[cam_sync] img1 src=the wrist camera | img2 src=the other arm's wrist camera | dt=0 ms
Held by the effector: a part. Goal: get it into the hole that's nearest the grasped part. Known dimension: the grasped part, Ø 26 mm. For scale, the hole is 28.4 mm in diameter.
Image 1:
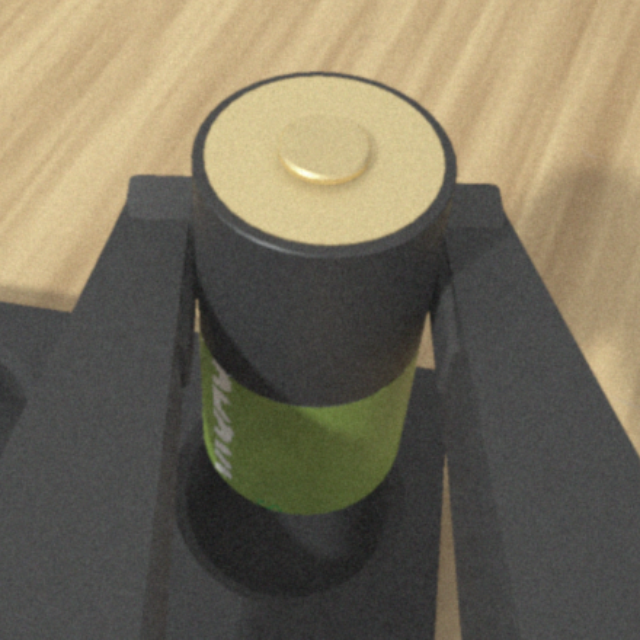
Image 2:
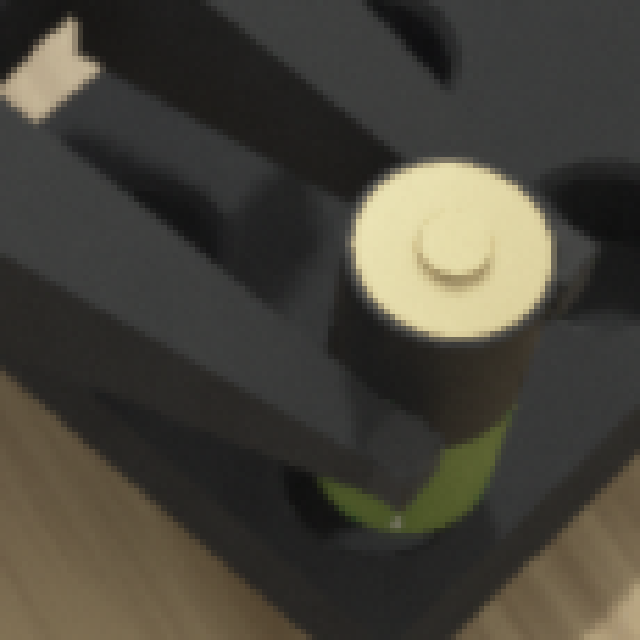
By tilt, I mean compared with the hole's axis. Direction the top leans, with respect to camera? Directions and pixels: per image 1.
Away from the camera.
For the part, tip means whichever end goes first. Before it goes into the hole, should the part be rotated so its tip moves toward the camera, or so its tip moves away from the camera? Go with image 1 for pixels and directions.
It should be rotated so its tip moves away from the camera.
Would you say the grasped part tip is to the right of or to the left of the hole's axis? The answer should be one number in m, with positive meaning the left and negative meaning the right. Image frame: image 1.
-0.0006
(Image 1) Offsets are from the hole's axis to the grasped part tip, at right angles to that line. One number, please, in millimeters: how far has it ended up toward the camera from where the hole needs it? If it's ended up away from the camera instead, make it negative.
-5.1 mm
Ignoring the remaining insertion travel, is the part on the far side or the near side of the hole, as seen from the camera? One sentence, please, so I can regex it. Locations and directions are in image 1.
It is on the far side.
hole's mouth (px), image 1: (288, 487)
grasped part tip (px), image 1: (301, 424)
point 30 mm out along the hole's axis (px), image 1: (301, 386)
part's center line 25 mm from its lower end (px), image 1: (311, 310)
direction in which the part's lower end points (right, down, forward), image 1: [-0.02, 0.69, 0.73]
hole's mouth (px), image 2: (377, 461)
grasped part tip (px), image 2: (402, 450)
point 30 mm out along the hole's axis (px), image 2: (380, 344)
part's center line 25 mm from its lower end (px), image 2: (425, 359)
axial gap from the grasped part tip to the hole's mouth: 0.0094 m
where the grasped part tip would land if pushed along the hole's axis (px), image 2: (400, 484)
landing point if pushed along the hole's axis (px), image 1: (297, 453)
